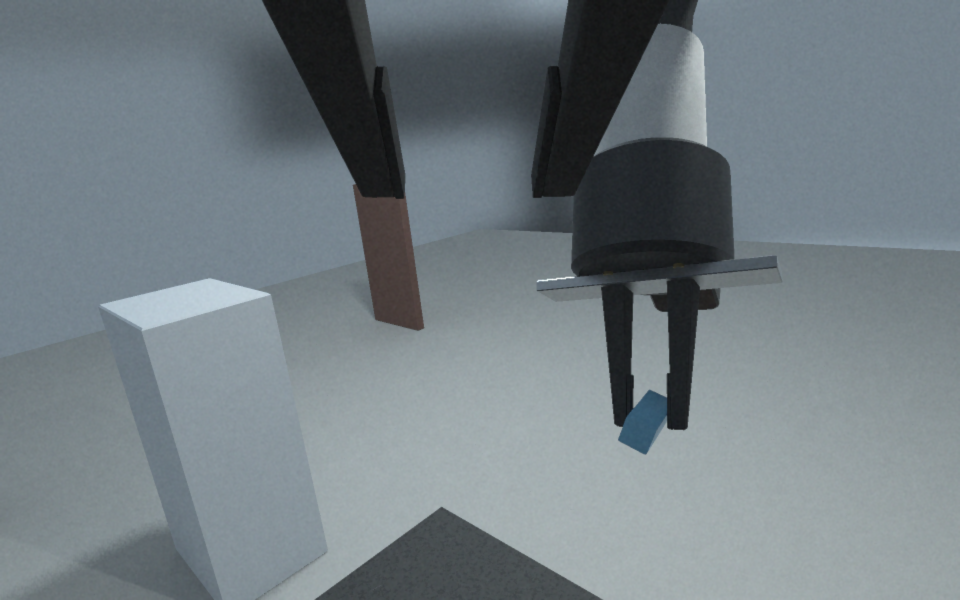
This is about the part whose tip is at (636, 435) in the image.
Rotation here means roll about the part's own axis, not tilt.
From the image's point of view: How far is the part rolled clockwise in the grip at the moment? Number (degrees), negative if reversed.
27

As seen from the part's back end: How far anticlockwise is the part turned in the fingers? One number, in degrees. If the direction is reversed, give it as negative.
27

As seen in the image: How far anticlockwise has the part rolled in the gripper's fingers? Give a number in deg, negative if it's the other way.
-27

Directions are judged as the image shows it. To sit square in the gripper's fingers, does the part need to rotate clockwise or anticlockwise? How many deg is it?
27 deg anticlockwise
